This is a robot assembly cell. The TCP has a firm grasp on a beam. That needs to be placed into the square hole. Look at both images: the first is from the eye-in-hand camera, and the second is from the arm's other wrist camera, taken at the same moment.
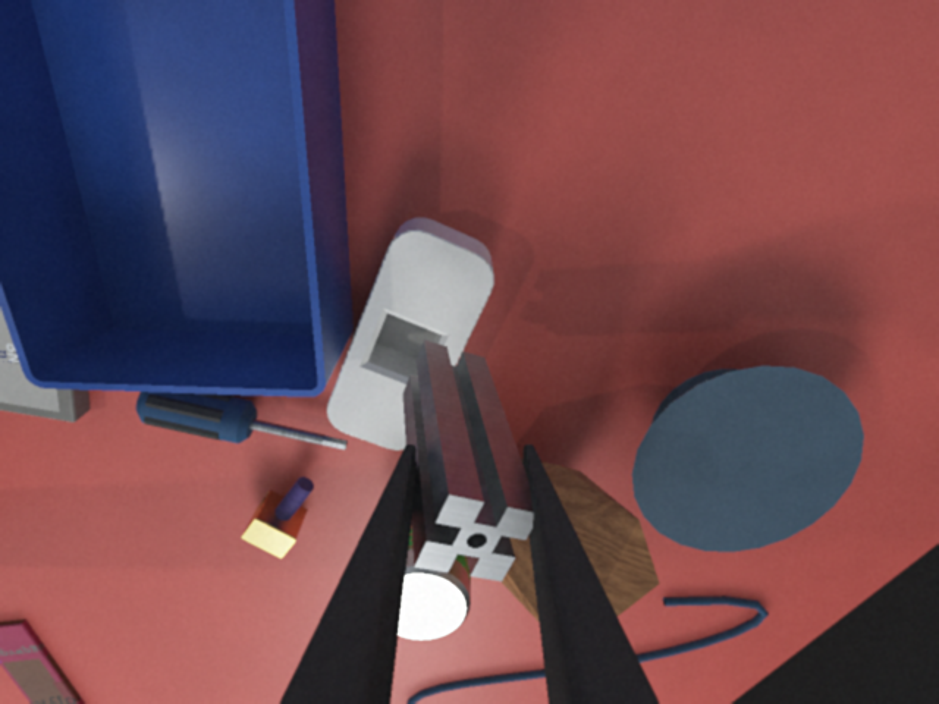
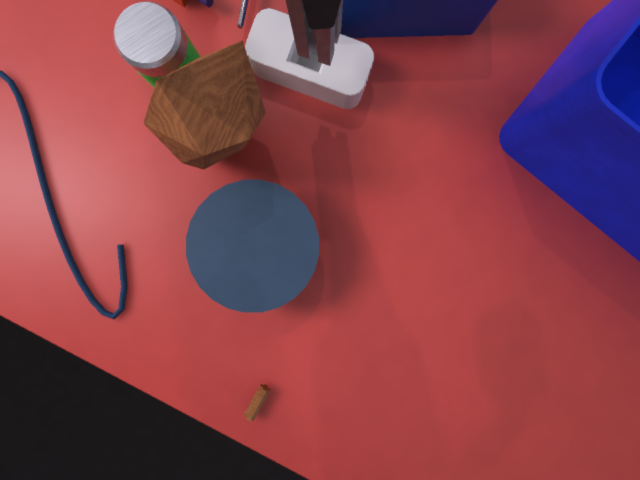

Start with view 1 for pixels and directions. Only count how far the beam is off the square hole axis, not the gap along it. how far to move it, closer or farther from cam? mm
farther, 8.4 mm

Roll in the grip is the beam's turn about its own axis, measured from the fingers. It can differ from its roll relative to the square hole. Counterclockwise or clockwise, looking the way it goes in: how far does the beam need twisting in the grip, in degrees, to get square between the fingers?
counterclockwise, 22 degrees

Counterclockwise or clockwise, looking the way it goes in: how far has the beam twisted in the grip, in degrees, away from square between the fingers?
clockwise, 22 degrees

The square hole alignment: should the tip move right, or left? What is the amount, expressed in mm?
Left, 14.6 mm

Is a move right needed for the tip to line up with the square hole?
No

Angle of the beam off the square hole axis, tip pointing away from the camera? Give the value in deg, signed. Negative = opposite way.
-1
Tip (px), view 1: (443,375)
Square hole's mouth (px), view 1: (403,350)
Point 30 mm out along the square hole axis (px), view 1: (393,390)
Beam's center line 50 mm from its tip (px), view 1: (465,483)
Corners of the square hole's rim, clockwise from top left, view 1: (386,314), (442,337), (420,384), (366,364)
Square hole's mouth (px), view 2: (309,50)
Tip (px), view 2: (319,43)
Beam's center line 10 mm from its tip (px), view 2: (318,33)
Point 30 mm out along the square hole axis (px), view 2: (308,17)
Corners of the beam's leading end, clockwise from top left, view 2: (308,19), (341,30), (330,66), (297,55)
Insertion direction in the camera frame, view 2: [-0.01, 0.01, 1.00]
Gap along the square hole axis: 30.4 mm
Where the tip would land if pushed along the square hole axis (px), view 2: (319,73)
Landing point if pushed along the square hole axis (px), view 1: (447,337)

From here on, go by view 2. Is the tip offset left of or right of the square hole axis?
Right

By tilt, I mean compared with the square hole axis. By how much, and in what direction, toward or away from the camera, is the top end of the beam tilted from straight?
8° toward the camera

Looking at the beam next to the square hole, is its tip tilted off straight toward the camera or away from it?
Its tip is tilted off away from the camera.

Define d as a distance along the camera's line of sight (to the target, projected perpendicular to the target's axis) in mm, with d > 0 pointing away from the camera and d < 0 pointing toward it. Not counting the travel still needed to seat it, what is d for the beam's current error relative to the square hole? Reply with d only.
-15.6

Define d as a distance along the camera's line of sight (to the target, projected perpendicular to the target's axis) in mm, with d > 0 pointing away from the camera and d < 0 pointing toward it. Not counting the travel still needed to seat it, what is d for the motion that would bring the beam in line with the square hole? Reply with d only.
15.6
